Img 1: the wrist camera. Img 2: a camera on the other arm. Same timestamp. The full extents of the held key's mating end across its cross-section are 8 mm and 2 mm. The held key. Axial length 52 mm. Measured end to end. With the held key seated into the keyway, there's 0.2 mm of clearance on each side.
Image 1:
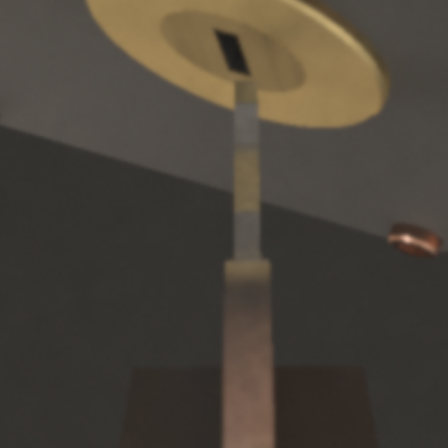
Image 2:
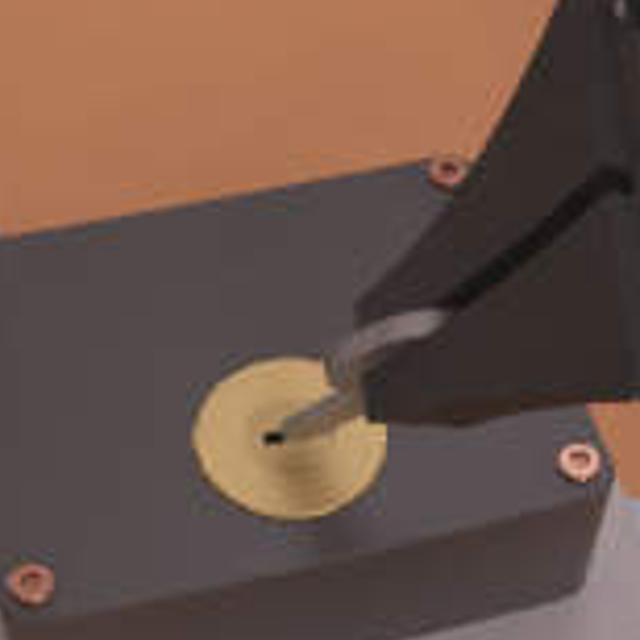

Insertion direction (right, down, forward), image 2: [-0.02, 0.76, 0.65]
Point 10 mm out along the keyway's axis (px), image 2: (291,395)
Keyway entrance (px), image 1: (233,53)
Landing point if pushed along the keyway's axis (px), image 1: (257,59)
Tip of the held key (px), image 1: (246,91)
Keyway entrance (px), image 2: (291,434)
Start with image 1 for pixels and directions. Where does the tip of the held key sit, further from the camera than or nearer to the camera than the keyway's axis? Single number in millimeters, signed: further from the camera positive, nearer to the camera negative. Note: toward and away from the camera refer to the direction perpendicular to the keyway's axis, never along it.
-1
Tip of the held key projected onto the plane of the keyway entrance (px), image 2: (295,447)
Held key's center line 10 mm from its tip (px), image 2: (329,417)
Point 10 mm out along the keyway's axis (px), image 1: (196,155)
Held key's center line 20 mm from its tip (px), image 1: (247,266)
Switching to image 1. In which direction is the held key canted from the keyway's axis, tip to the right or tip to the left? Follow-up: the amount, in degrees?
Left, 14°
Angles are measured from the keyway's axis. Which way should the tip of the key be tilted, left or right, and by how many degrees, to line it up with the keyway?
Right, 14 degrees
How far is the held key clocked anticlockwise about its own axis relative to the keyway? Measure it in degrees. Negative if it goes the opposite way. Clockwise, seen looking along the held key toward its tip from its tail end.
-5
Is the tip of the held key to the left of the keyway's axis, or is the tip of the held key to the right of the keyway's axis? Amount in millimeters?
Right, 2 mm
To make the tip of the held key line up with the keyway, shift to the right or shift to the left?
Left
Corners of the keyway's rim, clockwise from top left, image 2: (261,433), (316,422), (320,435), (265,446)
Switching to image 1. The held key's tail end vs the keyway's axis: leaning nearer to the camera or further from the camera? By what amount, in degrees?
Nearer, 29°
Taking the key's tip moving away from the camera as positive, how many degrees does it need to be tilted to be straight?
-29°
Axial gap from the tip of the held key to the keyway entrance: 3 mm
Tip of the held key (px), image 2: (295,435)
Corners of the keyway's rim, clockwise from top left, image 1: (212,27), (237,34), (252,76), (229,70)
